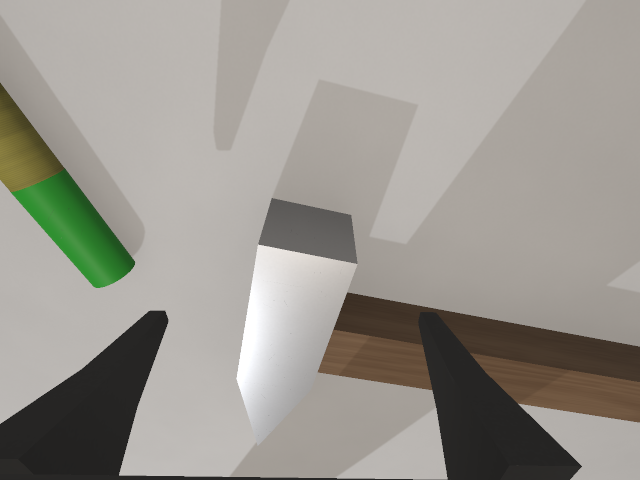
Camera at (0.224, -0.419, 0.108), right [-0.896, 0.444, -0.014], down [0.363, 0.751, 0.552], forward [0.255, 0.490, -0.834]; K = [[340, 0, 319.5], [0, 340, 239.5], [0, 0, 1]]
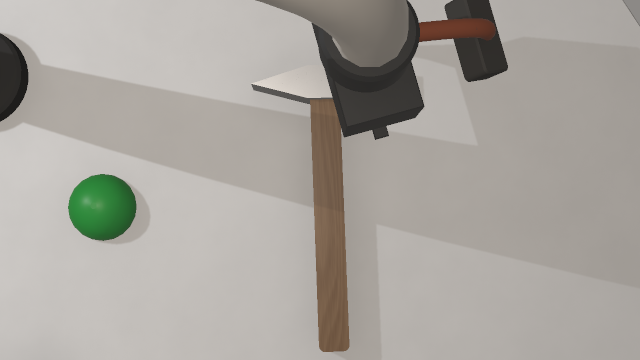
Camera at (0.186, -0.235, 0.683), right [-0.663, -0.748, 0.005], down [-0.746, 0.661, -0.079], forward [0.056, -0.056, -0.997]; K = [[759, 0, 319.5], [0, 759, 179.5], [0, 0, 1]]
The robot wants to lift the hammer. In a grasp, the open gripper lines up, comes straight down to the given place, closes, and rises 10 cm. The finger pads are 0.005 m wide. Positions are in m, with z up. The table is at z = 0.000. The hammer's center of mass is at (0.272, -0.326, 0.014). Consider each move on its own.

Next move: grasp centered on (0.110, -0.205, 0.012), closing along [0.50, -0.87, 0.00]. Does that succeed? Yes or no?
No

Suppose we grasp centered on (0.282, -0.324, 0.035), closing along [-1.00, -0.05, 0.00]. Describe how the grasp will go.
The fingers miss it, and close on air.
